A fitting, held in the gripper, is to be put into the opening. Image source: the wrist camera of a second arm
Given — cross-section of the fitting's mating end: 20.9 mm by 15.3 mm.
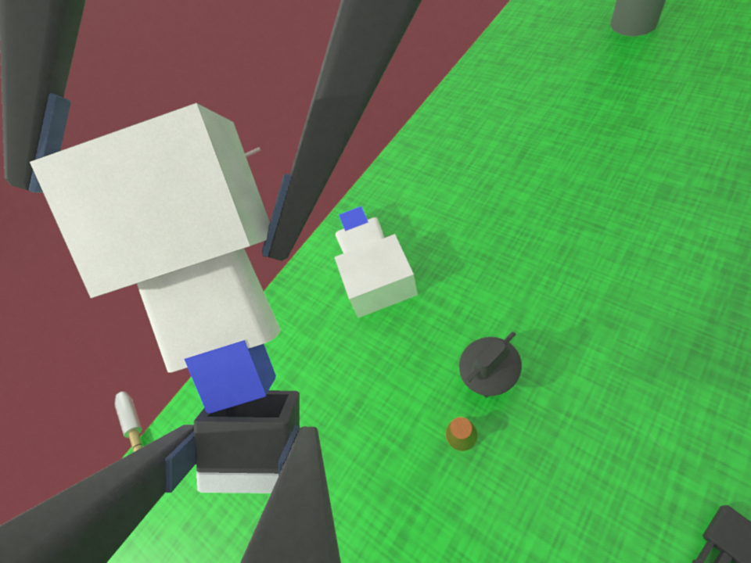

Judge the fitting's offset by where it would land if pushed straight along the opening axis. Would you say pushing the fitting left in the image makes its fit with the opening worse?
Yes
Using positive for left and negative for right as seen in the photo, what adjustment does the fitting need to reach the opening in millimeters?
-2.1 mm
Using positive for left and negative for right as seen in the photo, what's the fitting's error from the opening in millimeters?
+2.1 mm
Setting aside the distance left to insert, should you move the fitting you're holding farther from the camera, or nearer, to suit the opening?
Farther
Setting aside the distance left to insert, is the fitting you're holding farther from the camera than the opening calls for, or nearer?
Nearer
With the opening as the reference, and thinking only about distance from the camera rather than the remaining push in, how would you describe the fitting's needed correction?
Further from the camera
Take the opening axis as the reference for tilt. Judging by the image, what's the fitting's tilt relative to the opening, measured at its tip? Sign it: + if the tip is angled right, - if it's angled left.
18°
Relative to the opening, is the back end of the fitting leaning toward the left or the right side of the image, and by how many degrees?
Toward the left side, 18 degrees
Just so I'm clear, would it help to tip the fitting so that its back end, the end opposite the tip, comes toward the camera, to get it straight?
Yes
